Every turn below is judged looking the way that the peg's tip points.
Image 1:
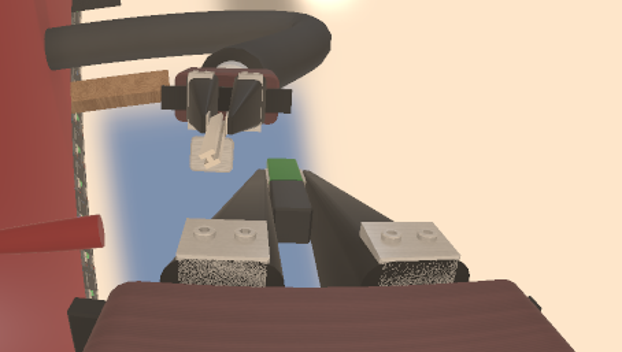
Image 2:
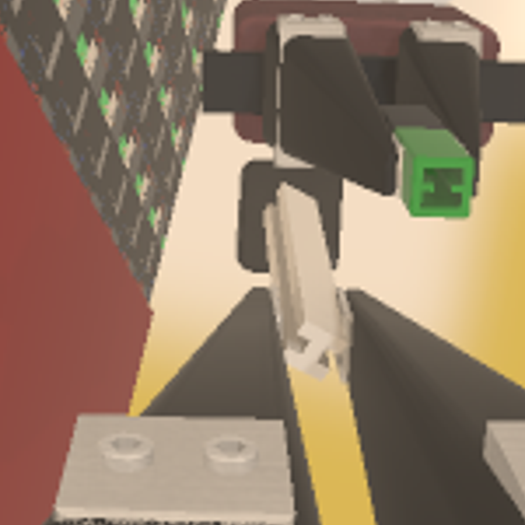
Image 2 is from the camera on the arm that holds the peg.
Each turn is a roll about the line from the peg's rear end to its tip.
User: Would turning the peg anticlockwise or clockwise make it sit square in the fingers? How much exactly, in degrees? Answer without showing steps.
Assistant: Anticlockwise, 28°
